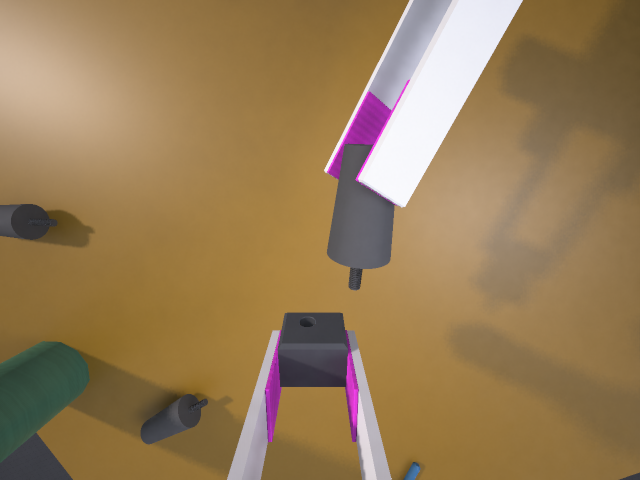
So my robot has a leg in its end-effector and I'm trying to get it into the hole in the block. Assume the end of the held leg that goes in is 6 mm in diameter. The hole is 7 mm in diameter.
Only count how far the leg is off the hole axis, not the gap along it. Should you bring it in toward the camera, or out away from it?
In toward the camera
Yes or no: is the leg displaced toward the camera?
No
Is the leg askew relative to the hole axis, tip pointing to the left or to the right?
left
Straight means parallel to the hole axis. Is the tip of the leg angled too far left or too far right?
Too far left
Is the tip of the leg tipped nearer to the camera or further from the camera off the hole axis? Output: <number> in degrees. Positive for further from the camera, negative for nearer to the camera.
2
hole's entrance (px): [307, 321]
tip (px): [354, 287]
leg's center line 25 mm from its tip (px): [359, 239]
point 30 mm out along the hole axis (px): [306, 260]
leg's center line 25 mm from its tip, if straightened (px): [356, 238]
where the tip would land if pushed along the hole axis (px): [353, 303]
